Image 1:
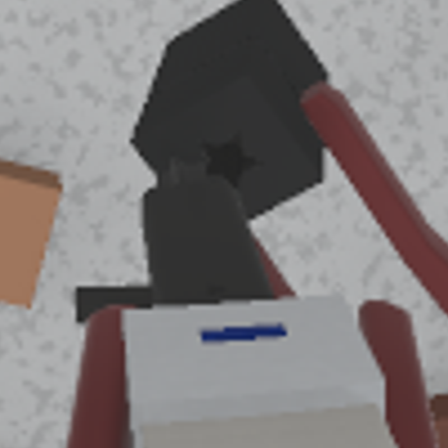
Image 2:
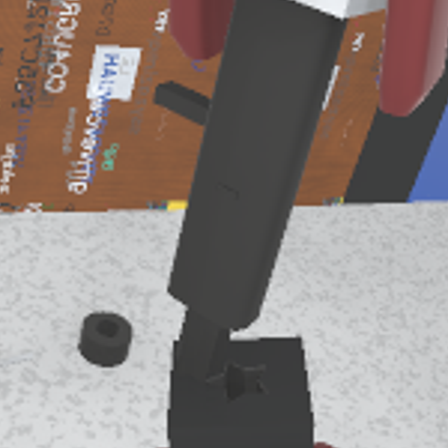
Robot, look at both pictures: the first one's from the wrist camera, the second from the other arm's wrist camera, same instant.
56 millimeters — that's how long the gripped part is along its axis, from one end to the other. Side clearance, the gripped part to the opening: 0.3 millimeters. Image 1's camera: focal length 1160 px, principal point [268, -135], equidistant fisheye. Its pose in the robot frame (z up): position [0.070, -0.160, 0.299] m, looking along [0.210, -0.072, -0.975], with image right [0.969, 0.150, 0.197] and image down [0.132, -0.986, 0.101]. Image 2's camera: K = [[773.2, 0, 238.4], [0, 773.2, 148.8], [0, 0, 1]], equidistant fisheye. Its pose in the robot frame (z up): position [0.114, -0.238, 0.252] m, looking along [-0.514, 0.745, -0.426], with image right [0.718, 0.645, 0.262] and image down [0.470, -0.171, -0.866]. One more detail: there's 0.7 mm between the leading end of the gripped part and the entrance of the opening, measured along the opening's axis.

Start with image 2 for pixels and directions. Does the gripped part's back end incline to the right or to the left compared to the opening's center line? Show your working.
Leading end at [195, 367]
30 mm back along its center line: [280, 49]
If it were straight, that would be at [173, 37]
The difference has a component of 106.3 px to the right
At about 14.09 px/mm, that's 106.3 / 14.09 = 7.5 mm
Its back end leans asin(7.5 / 30) = 14° that way, so its leading end points to the left
=> right
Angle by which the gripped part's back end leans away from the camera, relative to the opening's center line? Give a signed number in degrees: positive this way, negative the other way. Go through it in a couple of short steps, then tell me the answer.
If it were straight, the gripped part would be seen about 50° from end-on
It's seen about 49° from end-on
Its back end leans 50 - 49 = 1° nearer to the camera, so its leading end points further from the camera
=> -1
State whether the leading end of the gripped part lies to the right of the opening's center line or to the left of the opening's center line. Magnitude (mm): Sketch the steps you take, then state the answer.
Leading end at [195, 367], opening at [239, 380]
Gap along the axis ≈ 0.7 mm
Pushed straight in, it lands at [195, 373]
Its miss has a component of 42.9 px to the left
Scale that way ≈ 11.26 px/mm
Offset = 42.9 / 11.26 = 3.8 mm
=> left, 3.8 mm
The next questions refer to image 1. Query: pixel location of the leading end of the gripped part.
[181, 176]
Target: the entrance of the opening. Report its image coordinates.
[226, 162]
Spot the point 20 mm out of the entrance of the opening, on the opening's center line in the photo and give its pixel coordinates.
[199, 293]
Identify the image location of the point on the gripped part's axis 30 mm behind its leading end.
[224, 348]
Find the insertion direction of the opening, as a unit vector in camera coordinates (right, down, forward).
[0.06, -0.23, 0.97]
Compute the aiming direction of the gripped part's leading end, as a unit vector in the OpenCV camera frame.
[-0.16, -0.10, 0.98]
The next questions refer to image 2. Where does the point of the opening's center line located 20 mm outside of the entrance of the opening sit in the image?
[232, 177]
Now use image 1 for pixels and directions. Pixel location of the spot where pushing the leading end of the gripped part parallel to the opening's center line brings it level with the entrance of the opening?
[182, 173]
